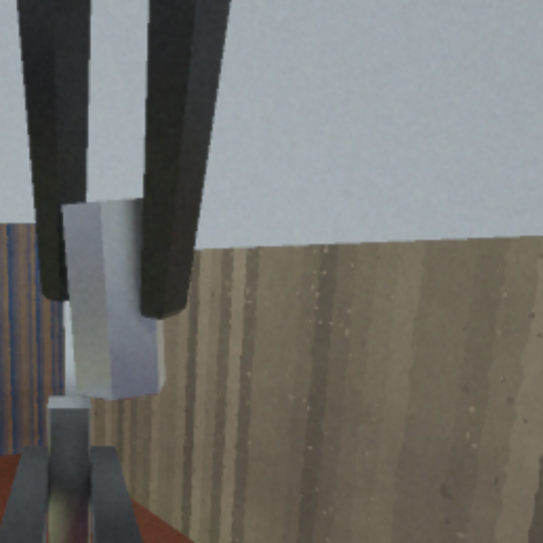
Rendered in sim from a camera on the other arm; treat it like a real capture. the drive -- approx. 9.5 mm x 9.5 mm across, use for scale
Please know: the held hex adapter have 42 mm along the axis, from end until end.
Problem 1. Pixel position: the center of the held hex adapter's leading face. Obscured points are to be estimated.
(121, 388)
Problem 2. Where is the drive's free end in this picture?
(69, 402)
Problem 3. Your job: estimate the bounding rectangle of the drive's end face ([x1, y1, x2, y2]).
[47, 397, 91, 408]
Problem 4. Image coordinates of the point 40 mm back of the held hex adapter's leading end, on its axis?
(111, 210)
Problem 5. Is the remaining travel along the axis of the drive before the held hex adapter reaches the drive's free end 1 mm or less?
Yes
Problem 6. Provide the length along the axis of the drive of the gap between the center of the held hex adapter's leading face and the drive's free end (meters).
0.001 m
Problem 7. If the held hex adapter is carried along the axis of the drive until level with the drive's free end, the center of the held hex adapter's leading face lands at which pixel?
(121, 392)
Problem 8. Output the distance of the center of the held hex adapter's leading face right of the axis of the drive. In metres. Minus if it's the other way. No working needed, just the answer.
+0.012
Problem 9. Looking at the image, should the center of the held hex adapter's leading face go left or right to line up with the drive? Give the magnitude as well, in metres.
Left, 0.012 m
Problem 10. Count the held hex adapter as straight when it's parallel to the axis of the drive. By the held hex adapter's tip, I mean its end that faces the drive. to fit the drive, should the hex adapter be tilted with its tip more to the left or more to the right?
left
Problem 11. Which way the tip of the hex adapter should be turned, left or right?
It should be turned to the left.
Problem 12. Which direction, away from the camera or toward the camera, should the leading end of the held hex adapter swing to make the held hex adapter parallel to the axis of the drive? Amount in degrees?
Toward, 1 degree
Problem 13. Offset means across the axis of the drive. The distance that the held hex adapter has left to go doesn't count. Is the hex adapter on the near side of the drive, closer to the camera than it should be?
No
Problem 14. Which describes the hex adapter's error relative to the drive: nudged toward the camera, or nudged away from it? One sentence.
It's nudged away from the camera.
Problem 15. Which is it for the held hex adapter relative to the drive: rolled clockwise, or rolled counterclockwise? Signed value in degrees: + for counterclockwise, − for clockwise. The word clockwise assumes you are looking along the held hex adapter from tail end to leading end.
-15
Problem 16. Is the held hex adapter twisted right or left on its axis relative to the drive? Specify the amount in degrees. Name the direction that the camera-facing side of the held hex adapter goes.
Left, 15 degrees
